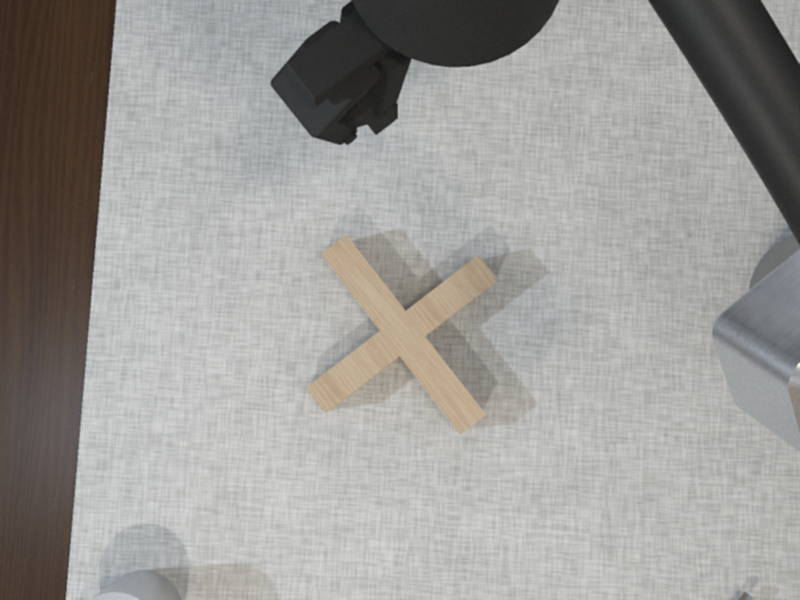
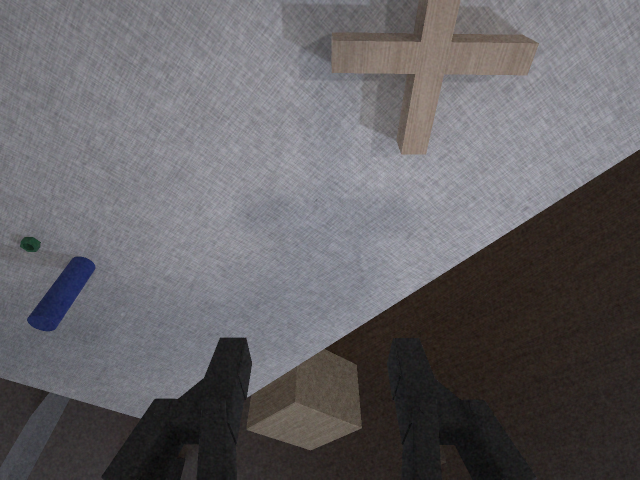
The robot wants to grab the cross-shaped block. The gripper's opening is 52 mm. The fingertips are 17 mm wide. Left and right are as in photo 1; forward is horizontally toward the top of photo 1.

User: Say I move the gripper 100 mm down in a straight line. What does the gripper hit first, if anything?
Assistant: Nothing
